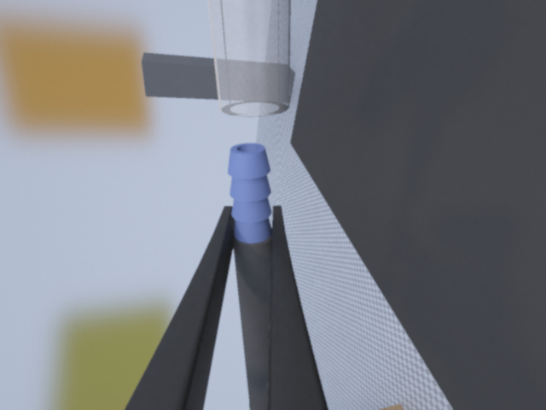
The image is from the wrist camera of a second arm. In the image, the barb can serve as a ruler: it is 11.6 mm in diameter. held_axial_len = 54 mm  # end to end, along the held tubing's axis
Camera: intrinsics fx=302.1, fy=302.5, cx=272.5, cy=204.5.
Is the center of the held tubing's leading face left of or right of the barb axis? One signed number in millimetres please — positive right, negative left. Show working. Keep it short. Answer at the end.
Leading end at (254, 108), barb at (247, 148)
Gap along the axis ≈ 10.0 mm
Pushed straight on, it lands at (256, 147)
Its miss has a component of 8.9 px right
Scale that way ≈ 3.87 px/mm
Offset = 8.9 / 3.87 = 2.3 mm
So: 2.3
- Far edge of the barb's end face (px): (247, 142)
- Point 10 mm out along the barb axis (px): (245, 108)
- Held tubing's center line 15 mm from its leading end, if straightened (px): (251, 37)
